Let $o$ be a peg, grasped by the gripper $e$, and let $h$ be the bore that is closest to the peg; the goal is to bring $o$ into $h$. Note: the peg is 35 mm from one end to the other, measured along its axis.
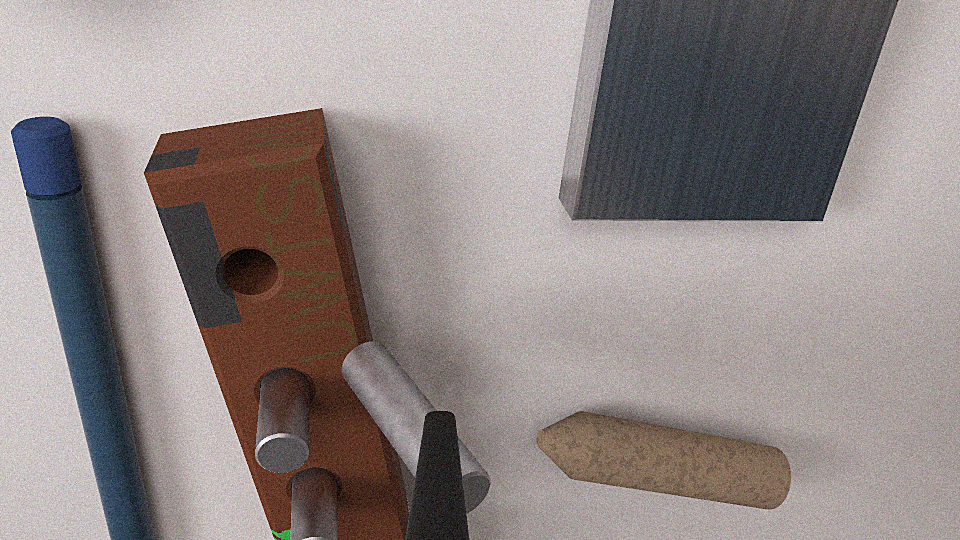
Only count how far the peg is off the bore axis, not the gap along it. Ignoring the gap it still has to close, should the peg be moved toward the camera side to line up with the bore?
Yes
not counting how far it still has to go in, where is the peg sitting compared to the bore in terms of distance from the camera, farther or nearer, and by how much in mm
farther, 13 mm
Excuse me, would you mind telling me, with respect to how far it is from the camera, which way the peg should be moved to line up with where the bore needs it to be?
Nearer the camera
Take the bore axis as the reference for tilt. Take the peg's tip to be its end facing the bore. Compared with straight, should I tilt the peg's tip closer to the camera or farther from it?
Farther from the camera.
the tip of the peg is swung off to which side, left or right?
left
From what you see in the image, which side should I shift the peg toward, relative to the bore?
The left
